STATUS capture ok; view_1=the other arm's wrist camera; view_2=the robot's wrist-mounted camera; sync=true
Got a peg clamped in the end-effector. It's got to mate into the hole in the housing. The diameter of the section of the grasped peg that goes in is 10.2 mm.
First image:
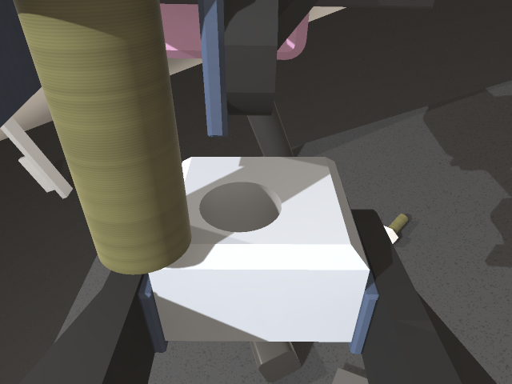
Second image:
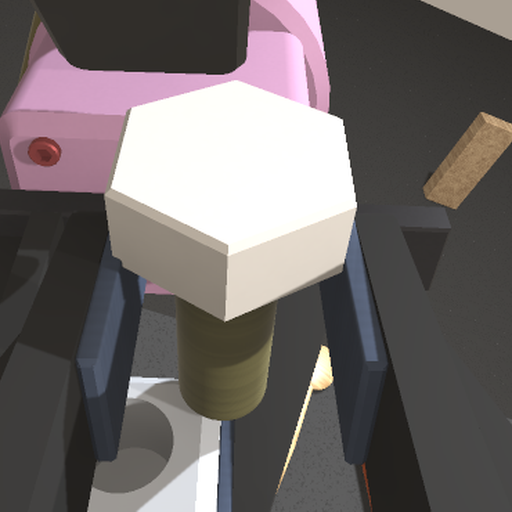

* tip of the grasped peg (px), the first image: (146, 244)
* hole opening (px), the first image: (240, 204)
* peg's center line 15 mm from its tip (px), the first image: (117, 118)
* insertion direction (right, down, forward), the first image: [0.00, 0.81, 0.58]
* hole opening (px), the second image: (123, 442)
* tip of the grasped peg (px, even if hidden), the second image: (222, 381)
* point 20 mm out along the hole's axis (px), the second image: (104, 326)
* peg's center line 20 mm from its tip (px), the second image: (227, 268)
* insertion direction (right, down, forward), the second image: [-0.03, 0.77, 0.64]
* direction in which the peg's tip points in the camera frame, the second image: [-0.04, 0.74, 0.67]
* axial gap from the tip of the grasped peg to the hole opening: 0 mm
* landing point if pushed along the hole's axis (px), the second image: (222, 382)
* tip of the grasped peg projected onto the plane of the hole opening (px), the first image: (147, 246)

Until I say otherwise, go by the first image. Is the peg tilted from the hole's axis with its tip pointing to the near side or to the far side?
near side

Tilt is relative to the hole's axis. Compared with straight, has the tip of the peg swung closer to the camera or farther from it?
closer

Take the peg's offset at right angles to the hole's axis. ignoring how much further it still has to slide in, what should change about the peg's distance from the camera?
make it farther

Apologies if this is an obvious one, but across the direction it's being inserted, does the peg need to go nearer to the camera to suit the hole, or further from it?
further
